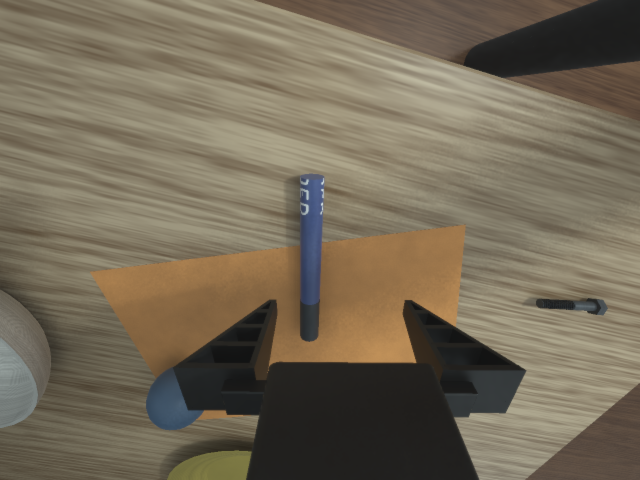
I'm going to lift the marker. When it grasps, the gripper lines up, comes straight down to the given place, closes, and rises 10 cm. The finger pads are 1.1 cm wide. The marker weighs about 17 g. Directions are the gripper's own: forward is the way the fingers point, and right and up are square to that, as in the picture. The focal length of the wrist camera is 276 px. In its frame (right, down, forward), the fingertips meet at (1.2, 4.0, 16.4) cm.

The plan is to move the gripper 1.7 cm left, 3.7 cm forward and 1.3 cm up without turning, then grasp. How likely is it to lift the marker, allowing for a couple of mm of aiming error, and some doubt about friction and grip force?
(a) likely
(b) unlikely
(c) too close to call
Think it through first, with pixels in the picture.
Open fingertips: (259, 255) and (367, 256)
Their height above the table: 2.2 cm
Way in: clear.
Between the pads: nothing. They close 0.6 cm short of it.
Answer: b

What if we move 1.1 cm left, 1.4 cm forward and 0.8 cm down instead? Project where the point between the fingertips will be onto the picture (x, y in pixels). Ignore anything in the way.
(321, 301)

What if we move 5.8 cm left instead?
(242, 306)
